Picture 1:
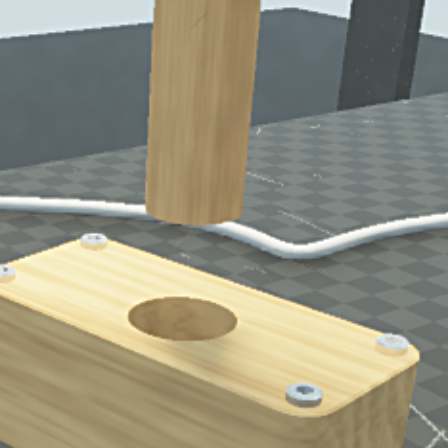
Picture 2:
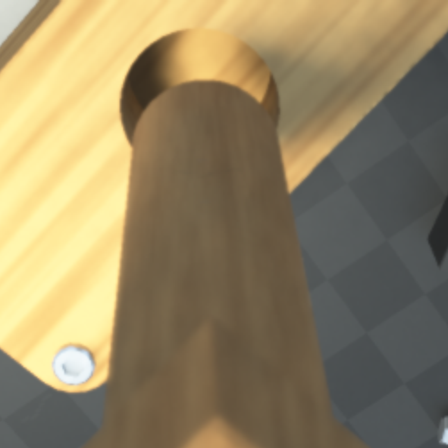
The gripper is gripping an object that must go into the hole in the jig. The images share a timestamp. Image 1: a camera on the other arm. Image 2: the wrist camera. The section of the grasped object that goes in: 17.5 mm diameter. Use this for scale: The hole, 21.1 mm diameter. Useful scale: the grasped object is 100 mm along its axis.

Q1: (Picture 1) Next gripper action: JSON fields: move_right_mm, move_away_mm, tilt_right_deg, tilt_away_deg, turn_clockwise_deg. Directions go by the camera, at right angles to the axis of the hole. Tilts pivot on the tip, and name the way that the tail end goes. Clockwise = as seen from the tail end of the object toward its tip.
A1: {"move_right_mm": -0.7, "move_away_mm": 0.5, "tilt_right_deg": 0, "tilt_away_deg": 0, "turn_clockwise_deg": 0}
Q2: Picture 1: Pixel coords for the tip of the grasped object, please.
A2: (193, 209)
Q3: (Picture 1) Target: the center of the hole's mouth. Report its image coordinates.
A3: (182, 317)
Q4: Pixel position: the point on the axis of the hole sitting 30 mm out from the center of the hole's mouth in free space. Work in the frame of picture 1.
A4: (192, 161)
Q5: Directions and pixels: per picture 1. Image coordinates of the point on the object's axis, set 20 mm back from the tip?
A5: (201, 95)
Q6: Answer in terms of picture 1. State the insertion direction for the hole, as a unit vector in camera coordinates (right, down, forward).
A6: [-0.02, 0.86, 0.52]
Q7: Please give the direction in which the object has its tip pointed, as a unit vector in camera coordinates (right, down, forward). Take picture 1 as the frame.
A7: [-0.01, 0.85, 0.52]
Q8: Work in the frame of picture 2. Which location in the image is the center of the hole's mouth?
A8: (200, 109)
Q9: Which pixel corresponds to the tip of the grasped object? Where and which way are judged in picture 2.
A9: (206, 153)
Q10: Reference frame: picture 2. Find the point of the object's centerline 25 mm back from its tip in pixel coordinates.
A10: (209, 225)
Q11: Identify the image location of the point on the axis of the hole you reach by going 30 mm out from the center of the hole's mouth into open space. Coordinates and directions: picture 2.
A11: (201, 181)
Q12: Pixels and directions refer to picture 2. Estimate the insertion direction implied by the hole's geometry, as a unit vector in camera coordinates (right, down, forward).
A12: [-0.07, -0.47, 0.88]
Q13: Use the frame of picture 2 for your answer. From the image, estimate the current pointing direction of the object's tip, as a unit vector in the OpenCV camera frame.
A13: [-0.08, -0.47, 0.88]
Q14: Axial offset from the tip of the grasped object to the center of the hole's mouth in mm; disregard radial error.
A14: 21.5 mm
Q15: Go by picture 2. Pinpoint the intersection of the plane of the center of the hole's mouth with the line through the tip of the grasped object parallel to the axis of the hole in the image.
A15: (204, 104)
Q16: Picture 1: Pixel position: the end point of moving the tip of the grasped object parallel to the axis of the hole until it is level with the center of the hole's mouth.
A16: (185, 319)
